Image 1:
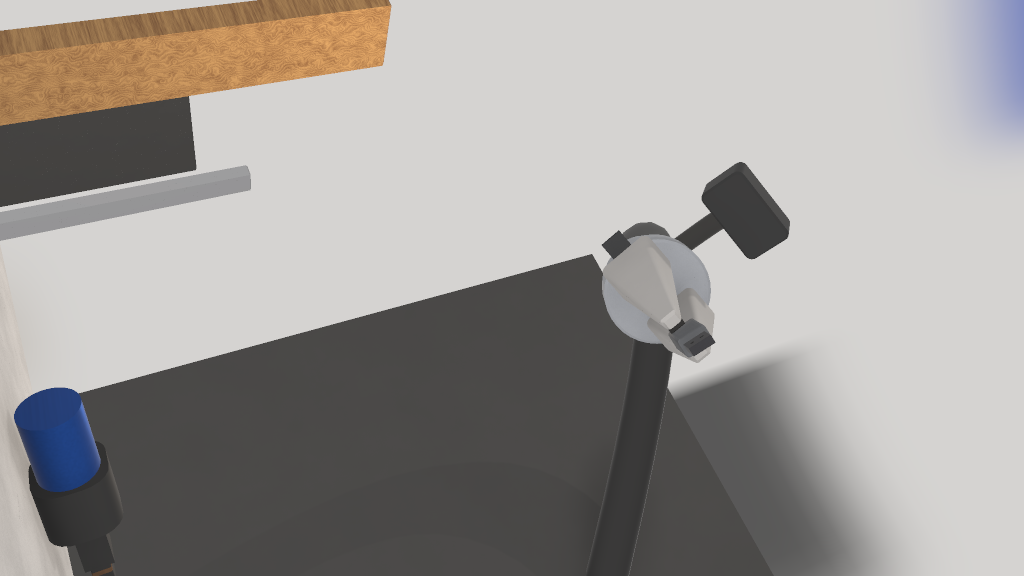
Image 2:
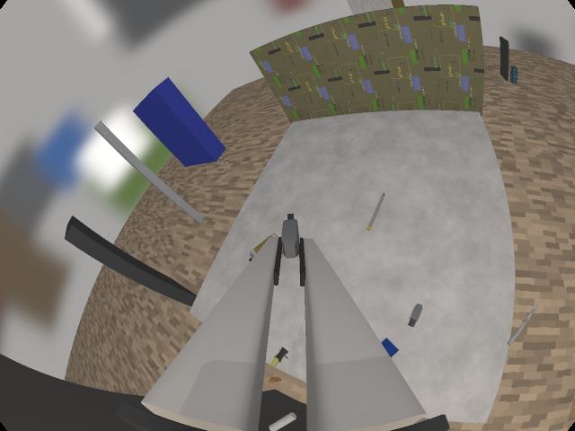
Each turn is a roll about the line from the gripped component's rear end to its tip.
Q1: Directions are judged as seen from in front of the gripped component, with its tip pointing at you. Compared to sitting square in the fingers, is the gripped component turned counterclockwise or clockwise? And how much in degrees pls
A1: Clockwise, 8 degrees
